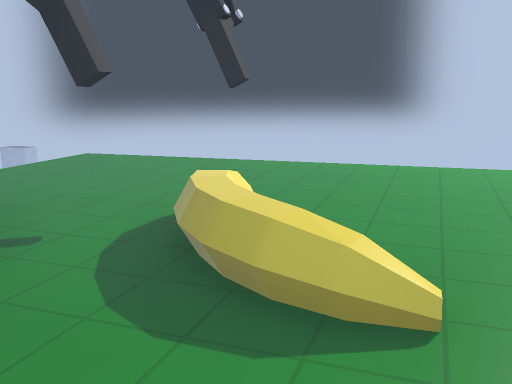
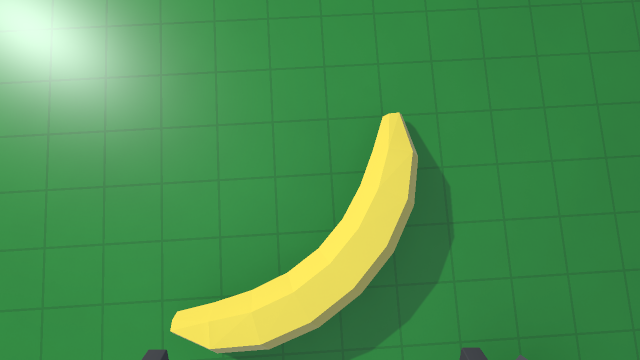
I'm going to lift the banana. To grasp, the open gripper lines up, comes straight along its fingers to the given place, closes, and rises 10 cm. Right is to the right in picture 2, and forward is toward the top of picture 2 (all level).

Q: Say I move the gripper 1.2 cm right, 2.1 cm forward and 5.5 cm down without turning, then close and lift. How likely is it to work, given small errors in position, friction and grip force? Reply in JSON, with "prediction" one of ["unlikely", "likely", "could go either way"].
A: {"prediction": "could go either way"}
